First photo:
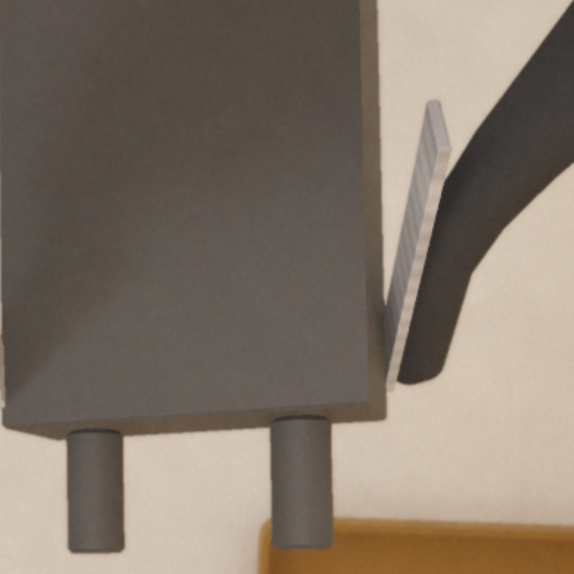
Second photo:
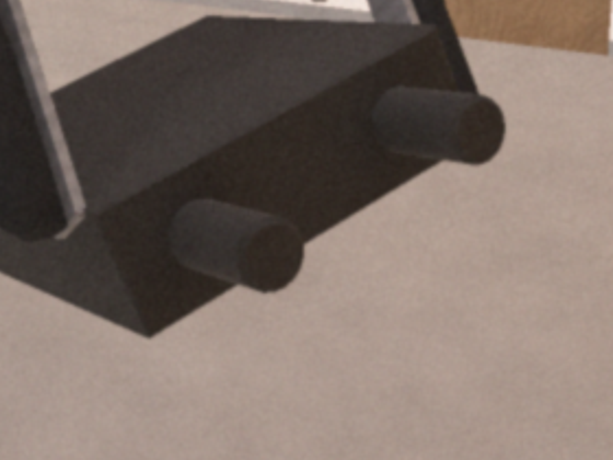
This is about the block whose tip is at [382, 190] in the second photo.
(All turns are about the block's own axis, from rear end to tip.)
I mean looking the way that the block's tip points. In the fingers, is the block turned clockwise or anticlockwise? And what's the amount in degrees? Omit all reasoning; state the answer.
Clockwise, 18.4°

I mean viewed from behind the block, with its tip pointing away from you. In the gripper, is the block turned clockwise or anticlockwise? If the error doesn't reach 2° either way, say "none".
Clockwise

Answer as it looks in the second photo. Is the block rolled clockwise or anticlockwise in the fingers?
Anticlockwise

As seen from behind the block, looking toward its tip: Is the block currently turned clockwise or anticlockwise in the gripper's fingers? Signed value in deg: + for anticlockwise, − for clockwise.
-18.4
